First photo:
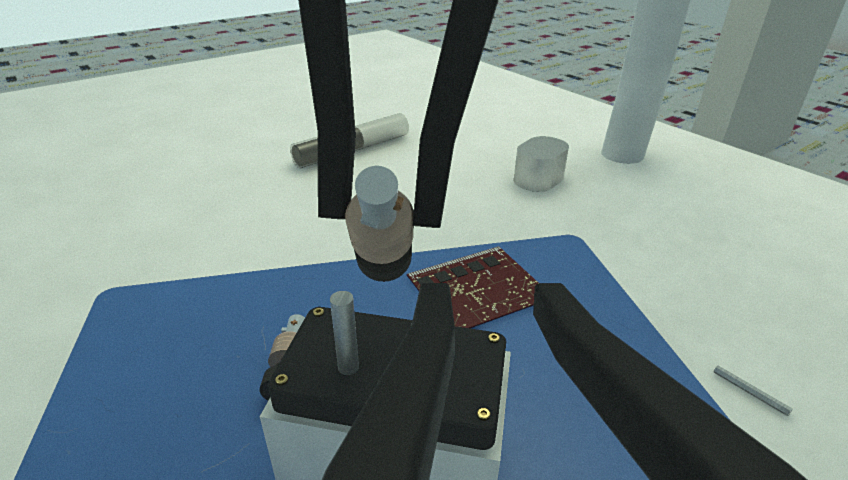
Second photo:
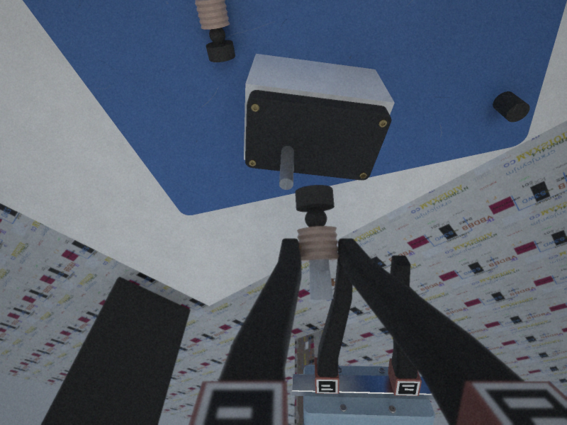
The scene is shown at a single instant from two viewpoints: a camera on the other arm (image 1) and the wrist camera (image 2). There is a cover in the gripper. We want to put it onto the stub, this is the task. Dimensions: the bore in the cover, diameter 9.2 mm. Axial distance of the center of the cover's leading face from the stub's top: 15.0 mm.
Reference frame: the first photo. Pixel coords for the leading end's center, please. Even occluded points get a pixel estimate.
[384, 255]
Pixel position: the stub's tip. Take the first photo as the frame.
[341, 298]
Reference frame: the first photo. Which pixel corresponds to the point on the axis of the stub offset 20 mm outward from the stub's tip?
[337, 254]
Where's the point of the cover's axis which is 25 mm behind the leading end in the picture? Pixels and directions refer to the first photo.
[381, 229]
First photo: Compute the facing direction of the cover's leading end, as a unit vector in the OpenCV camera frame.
[-0.03, 0.36, 0.93]
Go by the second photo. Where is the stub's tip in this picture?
[286, 184]
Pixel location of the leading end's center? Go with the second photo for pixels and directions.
[313, 190]
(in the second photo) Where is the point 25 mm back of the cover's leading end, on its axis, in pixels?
[317, 236]
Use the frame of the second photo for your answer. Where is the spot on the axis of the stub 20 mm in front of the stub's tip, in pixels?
[285, 206]
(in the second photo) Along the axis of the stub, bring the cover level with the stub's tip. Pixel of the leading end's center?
[312, 173]
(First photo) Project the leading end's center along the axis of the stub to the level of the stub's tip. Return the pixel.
[385, 287]
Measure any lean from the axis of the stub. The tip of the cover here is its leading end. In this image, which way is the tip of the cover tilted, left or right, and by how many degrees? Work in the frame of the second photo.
Left, 3 degrees
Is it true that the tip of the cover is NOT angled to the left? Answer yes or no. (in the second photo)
no
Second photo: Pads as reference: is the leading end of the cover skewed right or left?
left
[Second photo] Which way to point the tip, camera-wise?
Away from the camera.
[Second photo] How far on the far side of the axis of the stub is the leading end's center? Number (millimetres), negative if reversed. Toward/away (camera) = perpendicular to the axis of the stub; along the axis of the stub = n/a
-7.1
